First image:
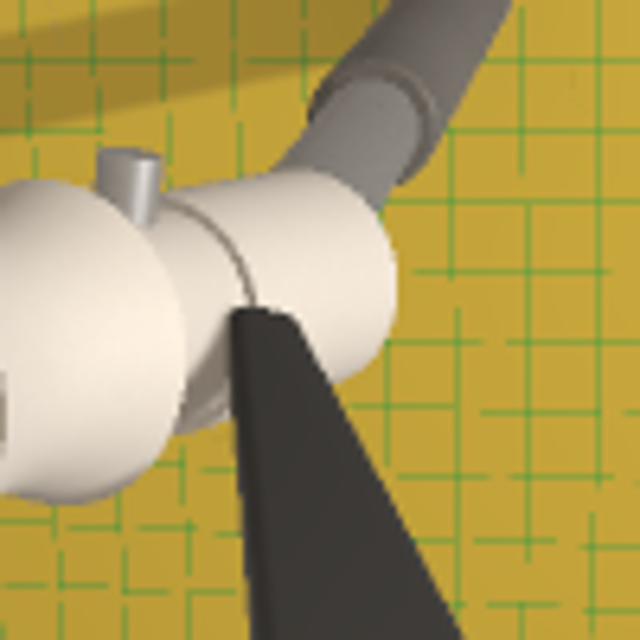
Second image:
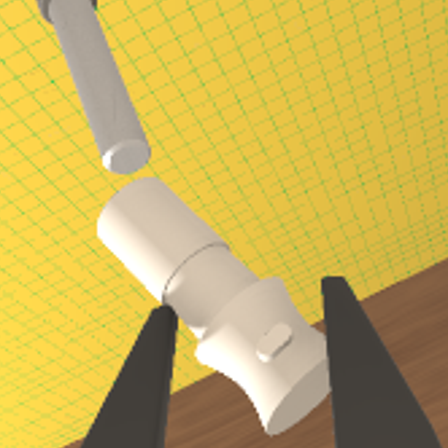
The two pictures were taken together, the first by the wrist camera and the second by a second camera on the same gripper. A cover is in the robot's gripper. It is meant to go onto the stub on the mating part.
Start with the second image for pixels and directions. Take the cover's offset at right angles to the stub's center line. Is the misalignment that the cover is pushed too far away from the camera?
Yes
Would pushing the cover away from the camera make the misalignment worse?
Yes
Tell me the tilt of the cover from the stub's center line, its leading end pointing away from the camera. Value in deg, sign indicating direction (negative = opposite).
-3
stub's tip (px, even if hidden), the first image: (284, 251)
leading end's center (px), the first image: (301, 278)
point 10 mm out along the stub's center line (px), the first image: (263, 282)
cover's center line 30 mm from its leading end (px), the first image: (89, 332)
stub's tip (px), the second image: (128, 160)
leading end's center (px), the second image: (131, 209)
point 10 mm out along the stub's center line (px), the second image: (141, 194)
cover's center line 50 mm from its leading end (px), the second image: (293, 373)
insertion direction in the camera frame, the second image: [-0.36, -0.79, 0.49]
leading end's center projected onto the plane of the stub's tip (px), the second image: (116, 169)
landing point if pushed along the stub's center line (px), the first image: (324, 242)
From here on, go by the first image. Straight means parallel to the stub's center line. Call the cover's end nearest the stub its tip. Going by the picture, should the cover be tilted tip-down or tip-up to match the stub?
tip-up
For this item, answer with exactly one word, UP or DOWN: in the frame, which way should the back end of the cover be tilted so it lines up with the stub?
DOWN
